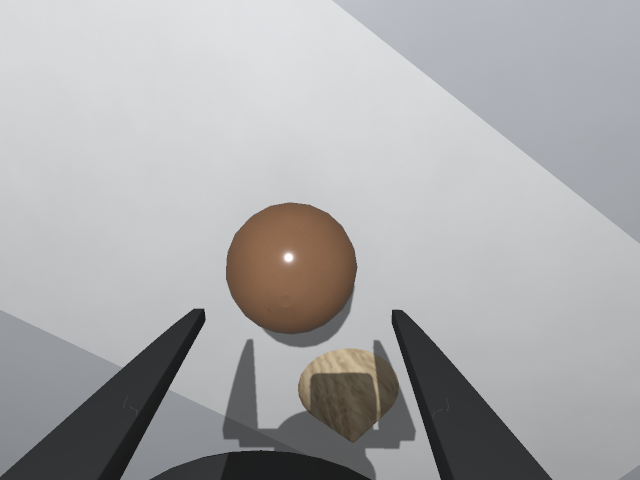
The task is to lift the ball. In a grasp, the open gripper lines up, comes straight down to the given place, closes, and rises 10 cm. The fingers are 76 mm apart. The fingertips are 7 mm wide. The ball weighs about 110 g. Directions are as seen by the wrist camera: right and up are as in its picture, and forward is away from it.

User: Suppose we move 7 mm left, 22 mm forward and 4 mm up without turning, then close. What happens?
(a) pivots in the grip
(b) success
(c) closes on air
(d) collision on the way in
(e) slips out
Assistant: e

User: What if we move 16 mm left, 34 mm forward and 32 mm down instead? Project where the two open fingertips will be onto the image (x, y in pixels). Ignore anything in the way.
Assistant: (197, 362) and (346, 363)

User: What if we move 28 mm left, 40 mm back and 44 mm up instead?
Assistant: (63, 192) and (325, 193)

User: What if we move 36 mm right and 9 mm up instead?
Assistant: (292, 290) and (479, 292)

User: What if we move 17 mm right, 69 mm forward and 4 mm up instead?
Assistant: (270, 283) and (395, 284)
